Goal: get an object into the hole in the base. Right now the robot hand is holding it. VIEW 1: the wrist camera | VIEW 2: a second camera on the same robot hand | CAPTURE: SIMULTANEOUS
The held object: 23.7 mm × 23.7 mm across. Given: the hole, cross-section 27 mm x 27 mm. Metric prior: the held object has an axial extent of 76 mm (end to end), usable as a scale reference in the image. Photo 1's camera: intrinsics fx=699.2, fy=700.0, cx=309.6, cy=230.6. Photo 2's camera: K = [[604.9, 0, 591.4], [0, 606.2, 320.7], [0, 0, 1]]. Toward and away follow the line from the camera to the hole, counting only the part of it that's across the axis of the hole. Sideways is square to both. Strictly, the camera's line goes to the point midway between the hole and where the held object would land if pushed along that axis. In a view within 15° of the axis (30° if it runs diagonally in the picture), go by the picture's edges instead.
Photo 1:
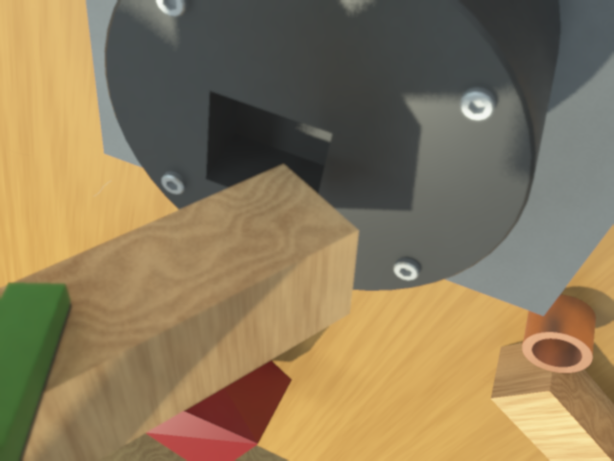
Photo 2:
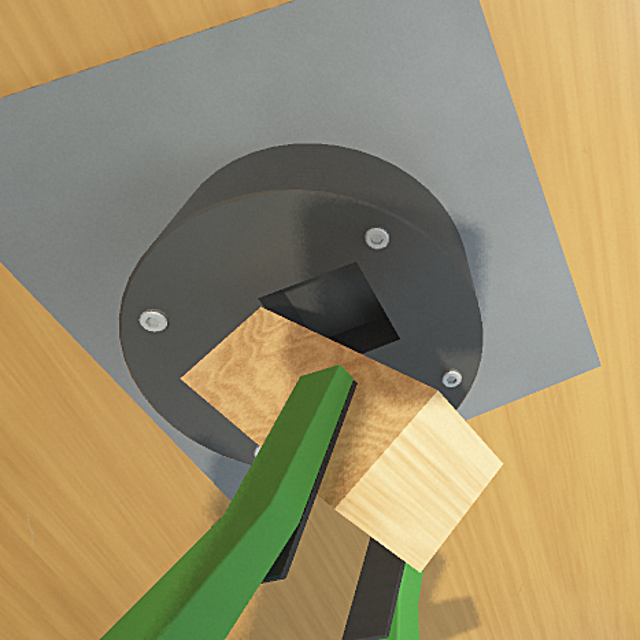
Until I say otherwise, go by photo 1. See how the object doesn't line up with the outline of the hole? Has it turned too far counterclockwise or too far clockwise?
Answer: counterclockwise
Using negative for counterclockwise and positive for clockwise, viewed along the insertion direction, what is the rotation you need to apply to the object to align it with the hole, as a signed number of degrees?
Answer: +10°
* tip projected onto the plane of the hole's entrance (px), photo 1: (339,189)
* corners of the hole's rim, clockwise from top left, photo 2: (257,298), (356,261), (400,339), (311,373)
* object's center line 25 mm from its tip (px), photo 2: (300,400)
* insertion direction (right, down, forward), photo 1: [0.33, -0.70, 0.63]
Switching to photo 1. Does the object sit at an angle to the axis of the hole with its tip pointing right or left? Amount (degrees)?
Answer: 33° right
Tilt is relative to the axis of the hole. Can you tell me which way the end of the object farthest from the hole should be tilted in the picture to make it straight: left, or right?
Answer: Right
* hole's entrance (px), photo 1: (264,158)
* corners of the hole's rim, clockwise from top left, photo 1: (209,90), (332,133), (312,218), (205,179)
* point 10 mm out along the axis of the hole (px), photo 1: (246,188)
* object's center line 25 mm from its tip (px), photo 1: (211,293)
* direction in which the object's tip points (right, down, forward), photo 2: [-0.74, -0.20, 0.64]
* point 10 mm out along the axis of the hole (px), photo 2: (329,338)
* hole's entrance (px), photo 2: (332,319)
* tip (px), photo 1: (317,239)
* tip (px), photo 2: (257,372)
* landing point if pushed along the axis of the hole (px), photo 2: (267,340)
